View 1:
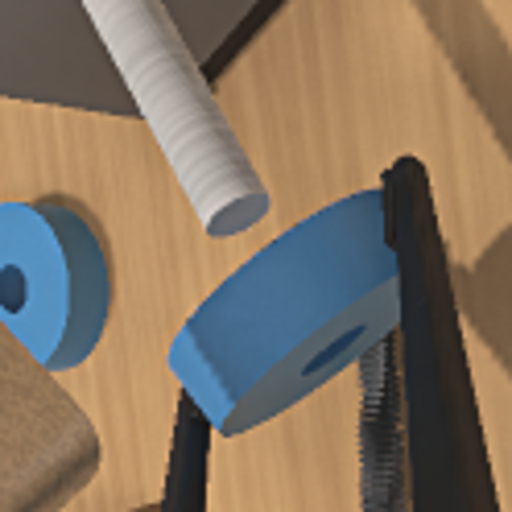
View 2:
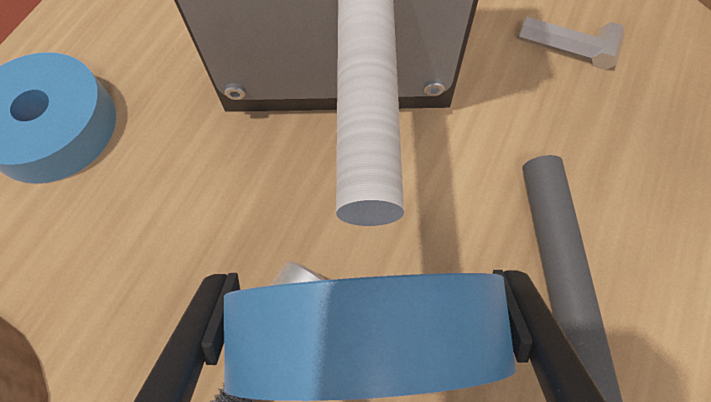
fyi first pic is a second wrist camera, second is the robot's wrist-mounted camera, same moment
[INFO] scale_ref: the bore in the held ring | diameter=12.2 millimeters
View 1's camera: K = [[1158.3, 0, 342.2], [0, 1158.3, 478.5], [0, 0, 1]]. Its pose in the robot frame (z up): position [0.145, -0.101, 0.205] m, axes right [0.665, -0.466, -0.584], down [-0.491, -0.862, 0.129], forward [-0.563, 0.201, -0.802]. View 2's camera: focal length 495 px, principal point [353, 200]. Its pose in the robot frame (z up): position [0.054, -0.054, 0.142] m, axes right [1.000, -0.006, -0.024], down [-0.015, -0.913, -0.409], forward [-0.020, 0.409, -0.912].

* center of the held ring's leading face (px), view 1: [280, 282]
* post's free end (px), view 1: [239, 215]
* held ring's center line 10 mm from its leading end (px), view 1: [320, 333]
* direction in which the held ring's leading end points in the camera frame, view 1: [-0.60, -0.79, 0.08]
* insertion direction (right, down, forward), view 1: [-0.47, -0.86, 0.20]
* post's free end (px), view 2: [370, 213]
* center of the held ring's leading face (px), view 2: [363, 287]
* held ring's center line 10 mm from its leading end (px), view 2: [367, 352]
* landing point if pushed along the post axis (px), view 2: [362, 221]
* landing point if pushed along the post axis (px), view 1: [247, 222]

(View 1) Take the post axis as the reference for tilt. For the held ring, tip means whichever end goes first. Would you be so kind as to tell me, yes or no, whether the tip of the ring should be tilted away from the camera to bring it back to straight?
Yes

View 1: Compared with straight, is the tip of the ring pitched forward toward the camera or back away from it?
The tip is pitched forward toward the camera.

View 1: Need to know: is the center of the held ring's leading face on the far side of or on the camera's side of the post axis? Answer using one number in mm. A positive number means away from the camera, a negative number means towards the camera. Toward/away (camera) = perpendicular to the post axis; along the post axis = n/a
3

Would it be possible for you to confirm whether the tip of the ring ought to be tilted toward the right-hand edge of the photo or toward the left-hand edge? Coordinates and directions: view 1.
It ought to be tilted toward the right-hand edge.

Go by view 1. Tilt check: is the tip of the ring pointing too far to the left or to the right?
left

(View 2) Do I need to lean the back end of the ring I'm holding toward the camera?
Yes.
